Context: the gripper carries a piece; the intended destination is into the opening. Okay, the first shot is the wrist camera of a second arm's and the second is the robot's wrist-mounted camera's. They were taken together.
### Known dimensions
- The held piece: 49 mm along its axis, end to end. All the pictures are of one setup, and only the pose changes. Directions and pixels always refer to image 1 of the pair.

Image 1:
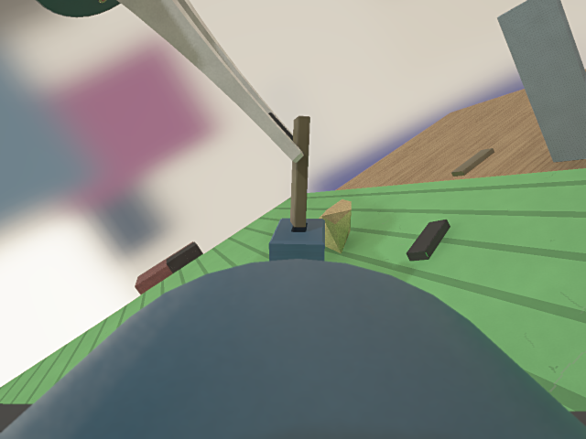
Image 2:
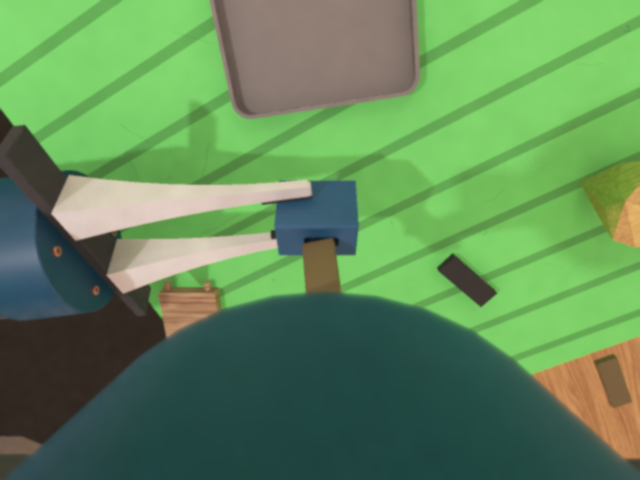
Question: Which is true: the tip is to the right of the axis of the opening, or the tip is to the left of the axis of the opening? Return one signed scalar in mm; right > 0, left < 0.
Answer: -1
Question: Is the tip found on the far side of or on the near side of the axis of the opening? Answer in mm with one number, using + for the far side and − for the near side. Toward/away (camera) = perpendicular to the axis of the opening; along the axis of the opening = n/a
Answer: -1
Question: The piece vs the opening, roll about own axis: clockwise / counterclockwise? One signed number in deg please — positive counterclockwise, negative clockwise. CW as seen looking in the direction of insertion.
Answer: 12
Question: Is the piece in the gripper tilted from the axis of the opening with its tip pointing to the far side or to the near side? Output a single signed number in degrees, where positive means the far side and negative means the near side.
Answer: -5
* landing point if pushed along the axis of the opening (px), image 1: [297, 227]
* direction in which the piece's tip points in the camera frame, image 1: [-0.04, 0.99, 0.16]

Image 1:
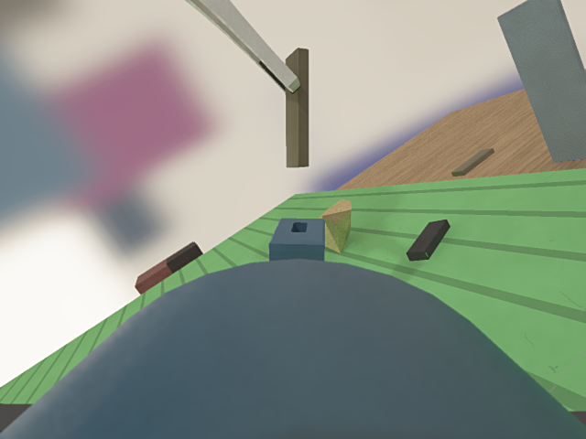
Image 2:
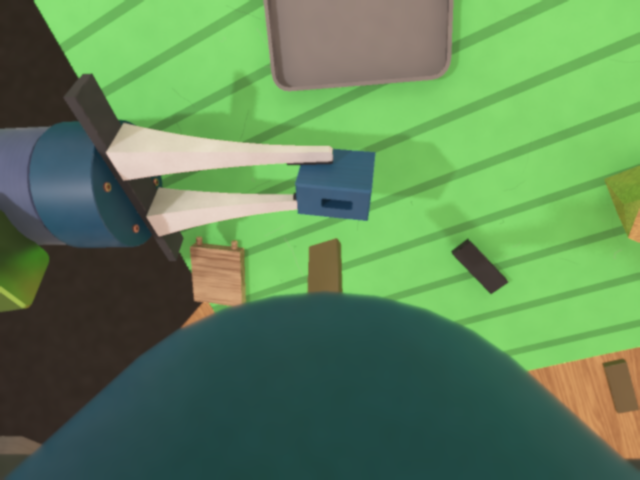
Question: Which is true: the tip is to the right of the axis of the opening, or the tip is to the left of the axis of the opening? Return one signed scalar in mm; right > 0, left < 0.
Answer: -1
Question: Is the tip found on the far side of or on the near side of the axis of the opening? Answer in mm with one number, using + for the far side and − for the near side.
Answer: -2
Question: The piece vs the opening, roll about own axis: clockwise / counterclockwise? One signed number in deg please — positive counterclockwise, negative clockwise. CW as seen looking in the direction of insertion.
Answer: 26
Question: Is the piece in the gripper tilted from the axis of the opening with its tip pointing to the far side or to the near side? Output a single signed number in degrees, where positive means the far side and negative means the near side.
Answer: -8
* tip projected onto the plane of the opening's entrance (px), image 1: [297, 228]
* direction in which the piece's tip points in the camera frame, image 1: [0.01, 0.99, 0.12]

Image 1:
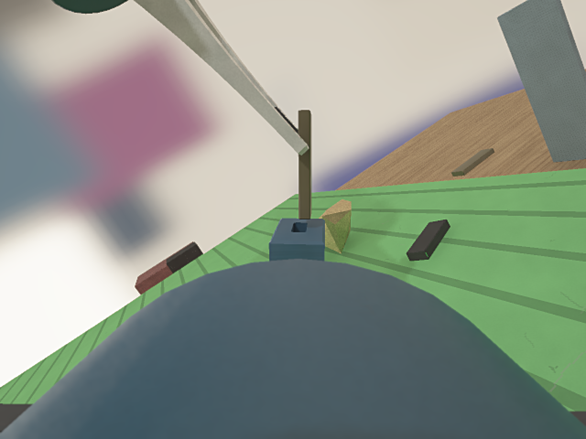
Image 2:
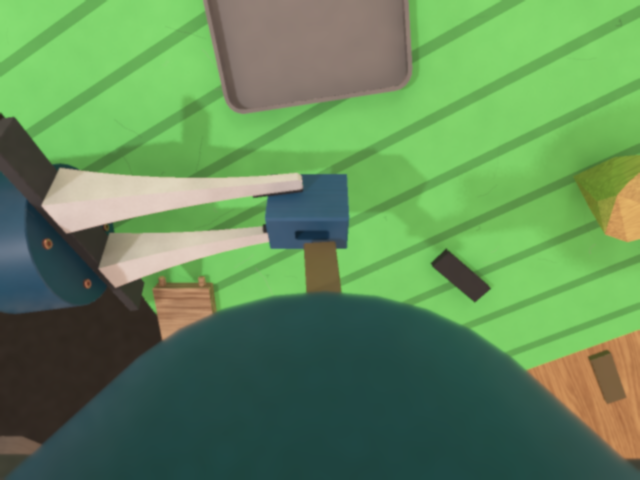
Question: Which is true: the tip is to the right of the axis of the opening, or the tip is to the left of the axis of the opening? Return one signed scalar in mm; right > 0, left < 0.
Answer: 3
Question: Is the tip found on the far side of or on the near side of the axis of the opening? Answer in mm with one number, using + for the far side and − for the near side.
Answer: 3
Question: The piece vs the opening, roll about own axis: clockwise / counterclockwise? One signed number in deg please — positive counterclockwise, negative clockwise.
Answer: 0
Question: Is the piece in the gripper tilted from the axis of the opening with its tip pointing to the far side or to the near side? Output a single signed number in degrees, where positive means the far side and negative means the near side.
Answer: -5
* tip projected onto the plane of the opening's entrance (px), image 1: [305, 225]
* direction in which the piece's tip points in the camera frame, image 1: [0.01, 0.98, 0.18]

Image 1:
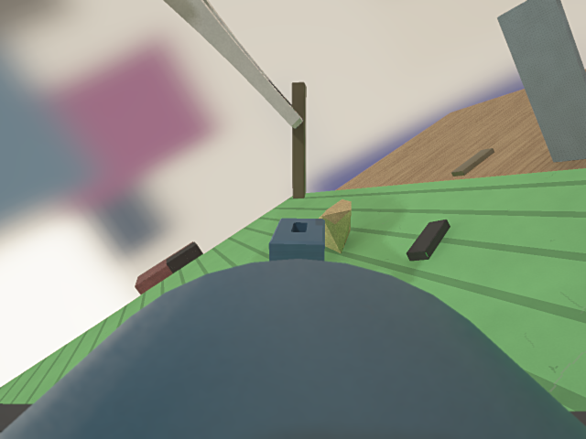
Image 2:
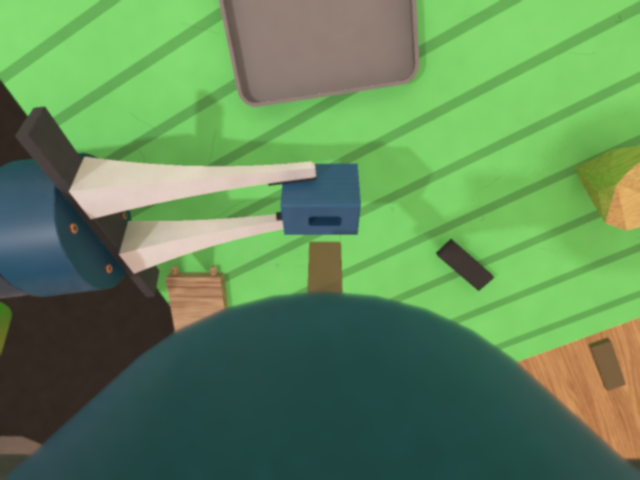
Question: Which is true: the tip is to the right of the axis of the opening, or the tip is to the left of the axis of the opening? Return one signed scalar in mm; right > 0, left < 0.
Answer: 0
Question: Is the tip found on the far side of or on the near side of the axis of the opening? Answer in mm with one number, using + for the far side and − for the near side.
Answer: 0
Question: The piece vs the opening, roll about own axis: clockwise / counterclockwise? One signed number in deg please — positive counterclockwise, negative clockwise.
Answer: 0
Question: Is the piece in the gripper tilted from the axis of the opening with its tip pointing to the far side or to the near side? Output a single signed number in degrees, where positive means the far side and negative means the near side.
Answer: 0
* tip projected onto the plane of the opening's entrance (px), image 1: [299, 227]
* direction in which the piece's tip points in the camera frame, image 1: [0.01, 0.97, 0.25]

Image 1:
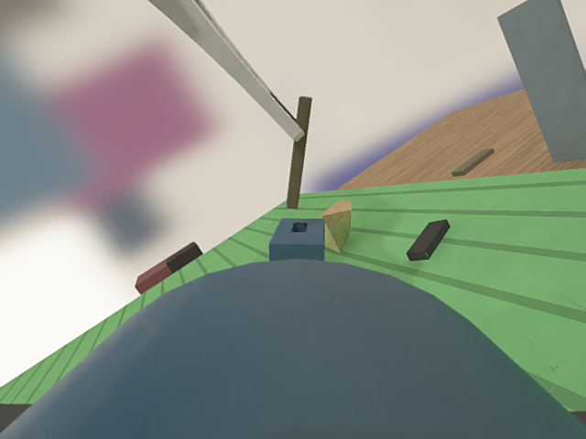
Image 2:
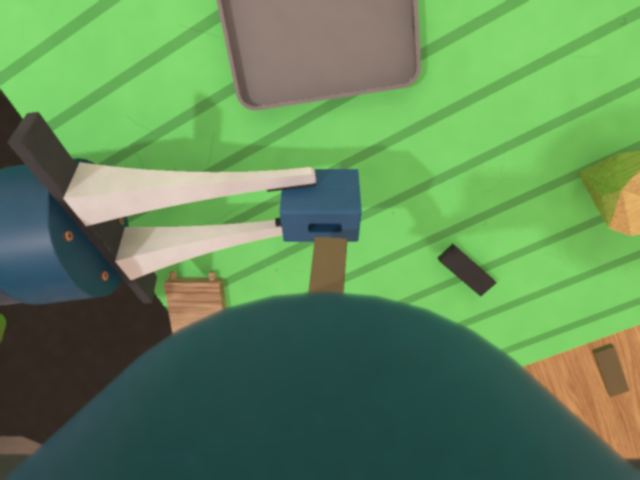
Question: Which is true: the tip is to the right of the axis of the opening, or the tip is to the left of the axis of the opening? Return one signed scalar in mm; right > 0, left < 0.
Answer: -3
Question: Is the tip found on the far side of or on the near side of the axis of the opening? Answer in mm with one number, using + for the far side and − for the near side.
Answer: 3
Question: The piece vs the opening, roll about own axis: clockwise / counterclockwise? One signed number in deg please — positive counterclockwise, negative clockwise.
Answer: 1
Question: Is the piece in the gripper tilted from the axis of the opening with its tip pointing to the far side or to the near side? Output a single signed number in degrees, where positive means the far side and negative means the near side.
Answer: 6
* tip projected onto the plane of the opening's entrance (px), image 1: [292, 225]
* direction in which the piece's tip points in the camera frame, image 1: [-0.12, 0.93, 0.35]

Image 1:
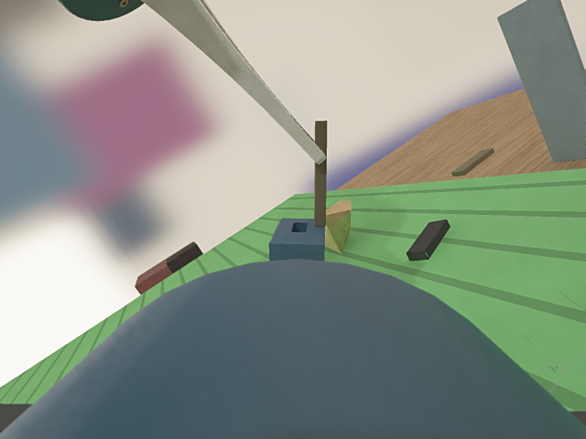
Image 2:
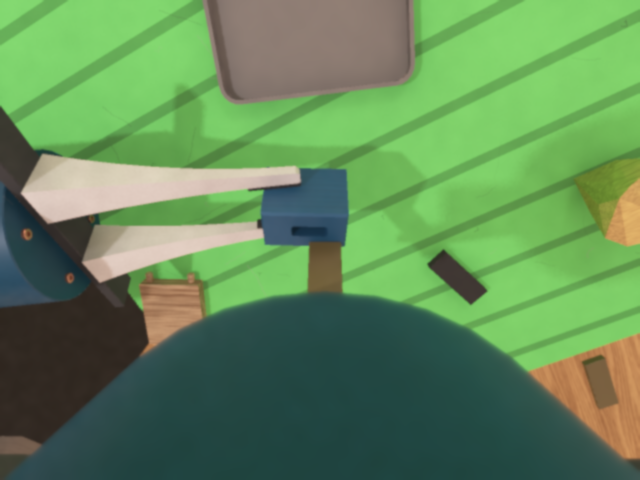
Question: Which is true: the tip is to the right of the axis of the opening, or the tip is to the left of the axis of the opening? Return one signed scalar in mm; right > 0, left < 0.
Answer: 10
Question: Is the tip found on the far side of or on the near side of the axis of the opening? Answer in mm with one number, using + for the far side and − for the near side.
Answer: 7
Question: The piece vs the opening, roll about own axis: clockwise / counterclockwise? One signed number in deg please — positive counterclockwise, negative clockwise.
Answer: 2
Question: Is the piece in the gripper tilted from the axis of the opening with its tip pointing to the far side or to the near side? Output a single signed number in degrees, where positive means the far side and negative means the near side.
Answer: 0
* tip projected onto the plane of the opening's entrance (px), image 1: [319, 223]
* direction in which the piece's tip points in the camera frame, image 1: [0.01, 0.97, 0.25]
